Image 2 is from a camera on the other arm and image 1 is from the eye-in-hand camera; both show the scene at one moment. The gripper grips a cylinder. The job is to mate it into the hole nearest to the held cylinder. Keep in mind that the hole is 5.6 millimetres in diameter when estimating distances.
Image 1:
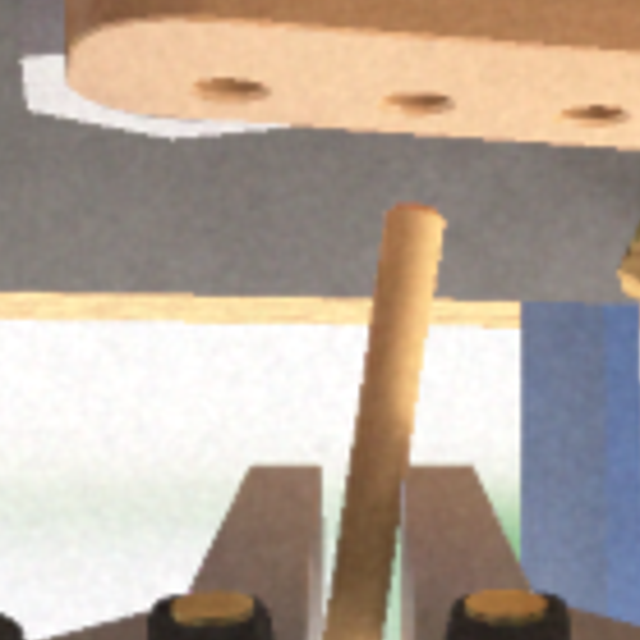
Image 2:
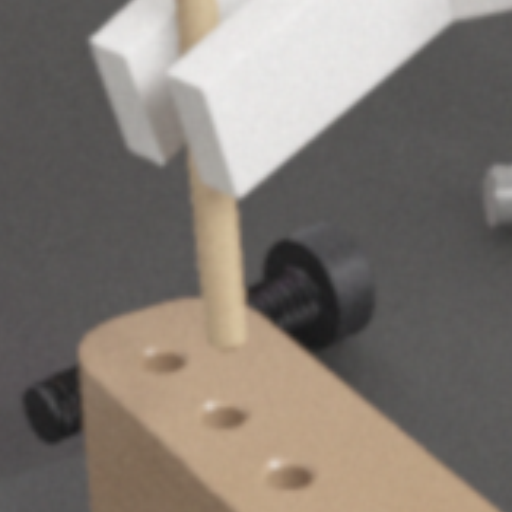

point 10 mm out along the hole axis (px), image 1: (416, 225)
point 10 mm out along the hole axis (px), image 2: (221, 340)
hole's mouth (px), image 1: (415, 104)
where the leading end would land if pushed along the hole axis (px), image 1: (415, 101)
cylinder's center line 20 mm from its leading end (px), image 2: (211, 175)

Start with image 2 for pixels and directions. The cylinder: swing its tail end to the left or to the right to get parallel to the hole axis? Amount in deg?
3° right

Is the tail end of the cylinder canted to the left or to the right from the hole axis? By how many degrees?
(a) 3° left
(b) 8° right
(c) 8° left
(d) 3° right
a
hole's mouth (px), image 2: (223, 414)
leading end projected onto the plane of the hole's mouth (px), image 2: (228, 411)

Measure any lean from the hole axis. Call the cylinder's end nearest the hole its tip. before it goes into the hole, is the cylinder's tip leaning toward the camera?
yes

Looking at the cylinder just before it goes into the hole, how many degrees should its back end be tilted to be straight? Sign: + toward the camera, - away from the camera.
+8°
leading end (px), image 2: (227, 345)
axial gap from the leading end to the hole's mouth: 8.9 mm
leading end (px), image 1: (416, 209)
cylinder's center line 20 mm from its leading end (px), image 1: (380, 451)
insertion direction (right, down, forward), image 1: [-0.01, -1.00, 0.04]
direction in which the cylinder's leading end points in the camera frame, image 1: [0.14, -0.99, 0.10]
